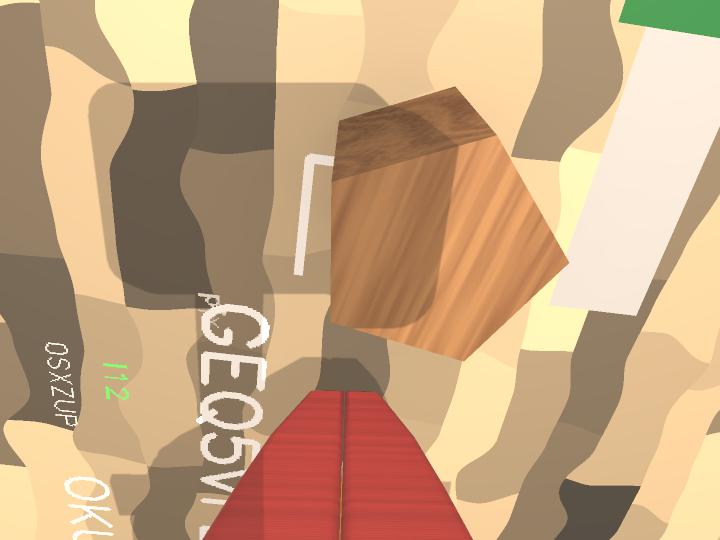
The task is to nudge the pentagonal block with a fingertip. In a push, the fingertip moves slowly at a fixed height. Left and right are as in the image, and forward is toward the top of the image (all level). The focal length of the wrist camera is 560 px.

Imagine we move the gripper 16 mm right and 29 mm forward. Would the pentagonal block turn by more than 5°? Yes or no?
Yes
